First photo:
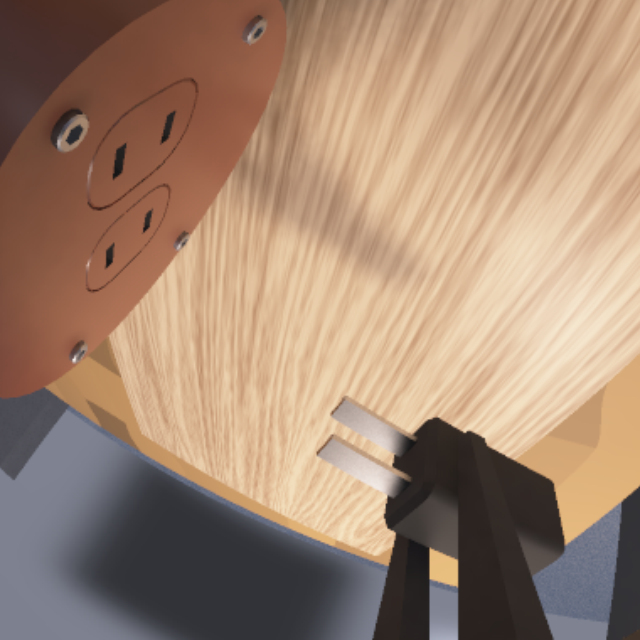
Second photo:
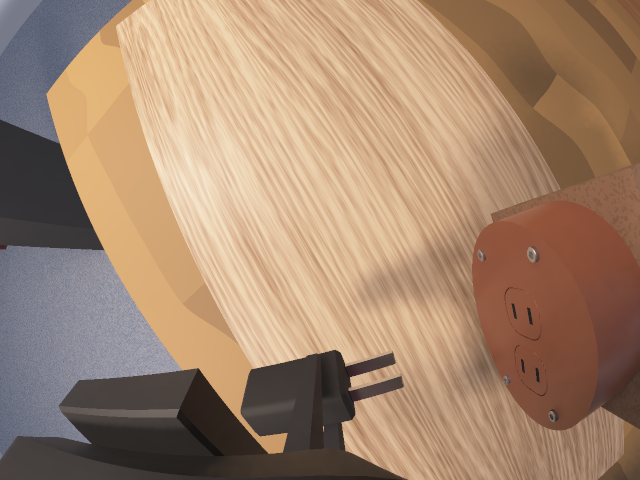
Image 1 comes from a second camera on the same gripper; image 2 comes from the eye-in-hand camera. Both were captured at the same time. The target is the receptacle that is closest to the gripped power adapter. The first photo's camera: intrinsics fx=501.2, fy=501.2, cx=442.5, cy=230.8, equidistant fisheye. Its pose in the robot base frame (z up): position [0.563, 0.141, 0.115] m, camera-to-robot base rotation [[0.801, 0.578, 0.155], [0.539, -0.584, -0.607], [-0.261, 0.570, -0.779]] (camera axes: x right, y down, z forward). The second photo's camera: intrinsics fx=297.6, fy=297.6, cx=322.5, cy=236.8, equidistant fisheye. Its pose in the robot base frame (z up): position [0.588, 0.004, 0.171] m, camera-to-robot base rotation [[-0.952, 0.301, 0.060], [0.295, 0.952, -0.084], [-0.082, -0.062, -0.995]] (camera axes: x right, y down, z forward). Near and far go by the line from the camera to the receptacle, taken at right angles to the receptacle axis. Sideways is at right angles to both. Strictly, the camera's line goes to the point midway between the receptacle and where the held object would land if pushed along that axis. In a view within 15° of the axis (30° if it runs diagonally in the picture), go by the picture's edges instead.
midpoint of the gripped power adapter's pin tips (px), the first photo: (330, 423)
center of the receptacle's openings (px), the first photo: (129, 238)
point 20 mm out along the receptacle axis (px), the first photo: (200, 295)
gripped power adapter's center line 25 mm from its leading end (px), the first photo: (430, 480)
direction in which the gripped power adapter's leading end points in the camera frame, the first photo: [-0.80, -0.58, -0.15]
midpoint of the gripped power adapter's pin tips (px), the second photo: (398, 367)
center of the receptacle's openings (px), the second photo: (521, 313)
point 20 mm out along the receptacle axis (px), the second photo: (481, 332)
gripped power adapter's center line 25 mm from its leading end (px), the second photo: (331, 386)
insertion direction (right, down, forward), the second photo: [0.95, -0.30, -0.06]
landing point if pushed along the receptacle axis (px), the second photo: (530, 313)
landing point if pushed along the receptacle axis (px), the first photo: (107, 261)

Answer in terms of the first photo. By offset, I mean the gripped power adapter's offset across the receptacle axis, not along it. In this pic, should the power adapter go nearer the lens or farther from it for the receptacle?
Farther

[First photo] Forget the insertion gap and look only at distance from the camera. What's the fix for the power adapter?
Move it away from the camera.

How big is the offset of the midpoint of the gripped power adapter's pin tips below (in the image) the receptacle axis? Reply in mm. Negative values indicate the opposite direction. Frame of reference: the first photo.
6.8

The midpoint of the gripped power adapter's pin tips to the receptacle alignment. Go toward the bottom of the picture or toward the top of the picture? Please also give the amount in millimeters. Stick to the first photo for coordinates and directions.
6.8 mm up

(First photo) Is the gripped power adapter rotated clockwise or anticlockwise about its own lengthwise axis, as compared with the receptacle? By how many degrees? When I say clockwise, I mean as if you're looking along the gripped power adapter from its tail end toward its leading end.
23 deg clockwise

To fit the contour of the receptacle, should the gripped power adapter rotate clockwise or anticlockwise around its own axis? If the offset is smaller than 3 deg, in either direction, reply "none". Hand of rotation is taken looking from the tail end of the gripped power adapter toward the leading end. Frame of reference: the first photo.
anticlockwise

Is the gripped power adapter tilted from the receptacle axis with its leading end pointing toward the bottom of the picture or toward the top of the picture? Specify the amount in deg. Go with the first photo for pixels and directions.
0 deg

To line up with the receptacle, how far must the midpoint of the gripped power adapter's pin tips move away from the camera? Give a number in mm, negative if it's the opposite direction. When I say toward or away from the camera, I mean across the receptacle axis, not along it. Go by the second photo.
7.0
